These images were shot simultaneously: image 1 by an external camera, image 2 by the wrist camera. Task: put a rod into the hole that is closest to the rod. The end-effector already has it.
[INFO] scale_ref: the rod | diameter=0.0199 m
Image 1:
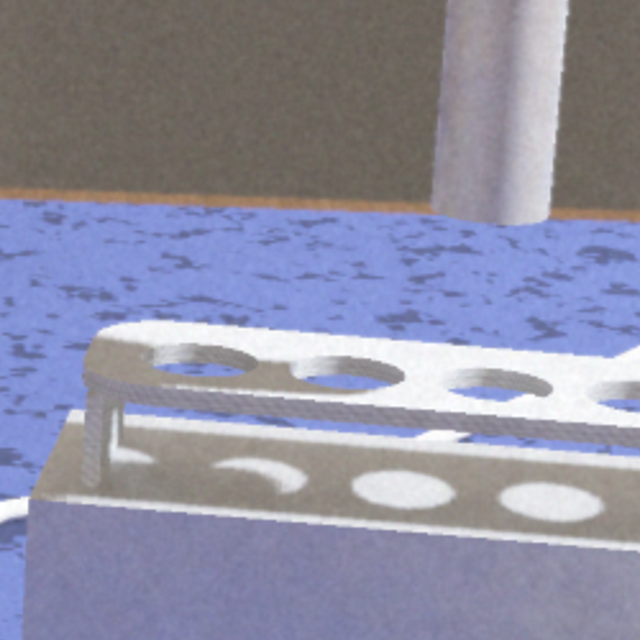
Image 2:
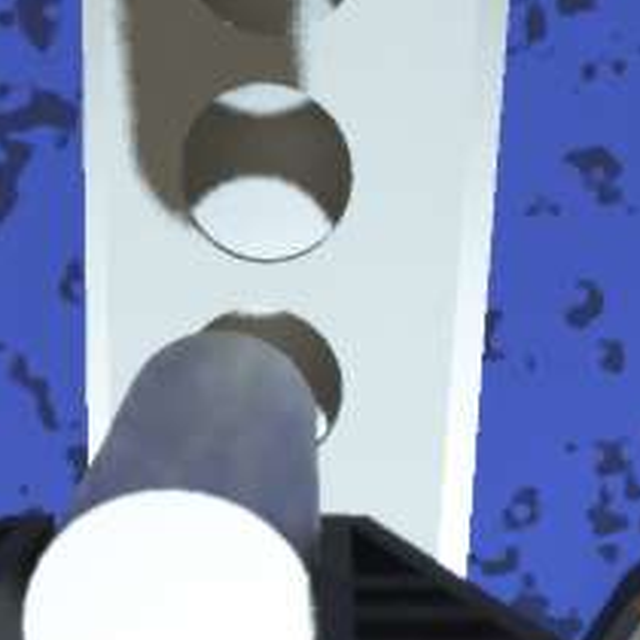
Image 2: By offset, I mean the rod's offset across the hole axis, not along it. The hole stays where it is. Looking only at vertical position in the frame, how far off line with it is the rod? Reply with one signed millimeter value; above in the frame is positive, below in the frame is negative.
+3.6 mm
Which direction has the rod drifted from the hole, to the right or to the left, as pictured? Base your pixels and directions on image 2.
It has drifted to the left.
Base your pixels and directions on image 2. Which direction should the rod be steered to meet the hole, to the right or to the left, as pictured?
It should be steered to the right.
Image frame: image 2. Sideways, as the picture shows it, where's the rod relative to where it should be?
Too far left
